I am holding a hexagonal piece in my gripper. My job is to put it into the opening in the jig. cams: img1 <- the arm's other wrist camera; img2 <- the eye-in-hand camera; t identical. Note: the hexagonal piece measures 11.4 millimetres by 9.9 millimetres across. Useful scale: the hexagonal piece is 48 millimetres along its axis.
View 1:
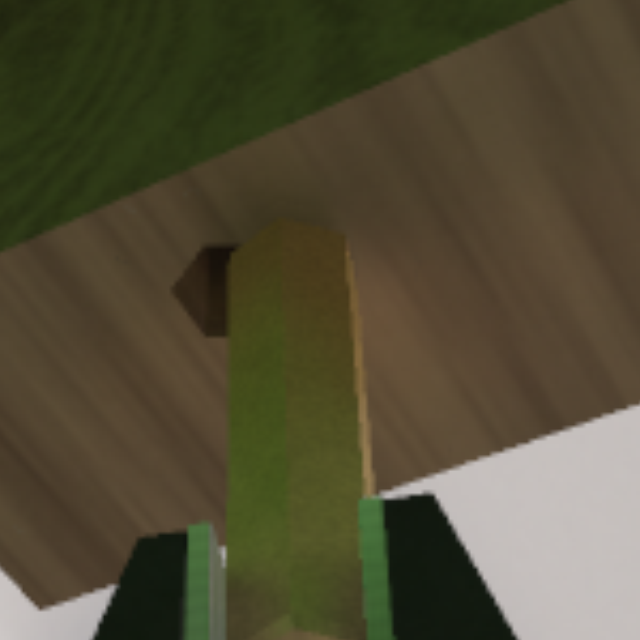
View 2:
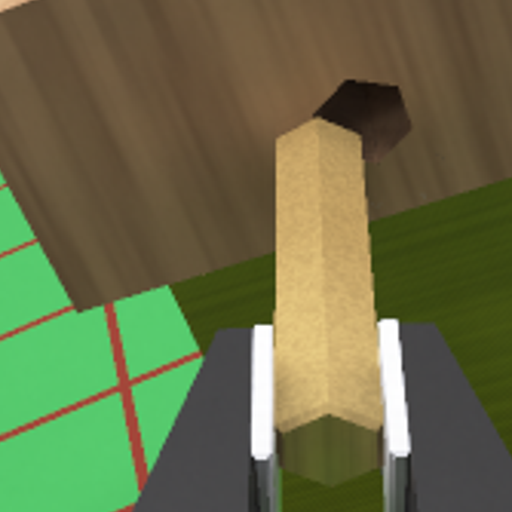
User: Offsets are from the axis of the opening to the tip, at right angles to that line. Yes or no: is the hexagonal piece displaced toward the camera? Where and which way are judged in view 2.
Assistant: No
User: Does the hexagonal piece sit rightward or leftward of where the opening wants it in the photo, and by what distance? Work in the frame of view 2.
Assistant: Leftward, 5.7 mm
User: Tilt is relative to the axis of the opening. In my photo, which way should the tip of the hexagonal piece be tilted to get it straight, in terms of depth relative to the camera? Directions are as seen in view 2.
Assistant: Away from the camera
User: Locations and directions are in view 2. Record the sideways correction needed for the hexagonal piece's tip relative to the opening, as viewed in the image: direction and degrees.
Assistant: Left, 3°
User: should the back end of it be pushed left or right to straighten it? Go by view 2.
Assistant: right
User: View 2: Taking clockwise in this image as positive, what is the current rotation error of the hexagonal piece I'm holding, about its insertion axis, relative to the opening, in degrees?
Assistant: +17°
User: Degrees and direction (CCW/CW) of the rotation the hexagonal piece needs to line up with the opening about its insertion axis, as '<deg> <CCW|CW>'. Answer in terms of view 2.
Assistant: 17 CCW
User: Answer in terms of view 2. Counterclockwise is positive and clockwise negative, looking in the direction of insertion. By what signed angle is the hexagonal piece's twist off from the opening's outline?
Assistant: -17°
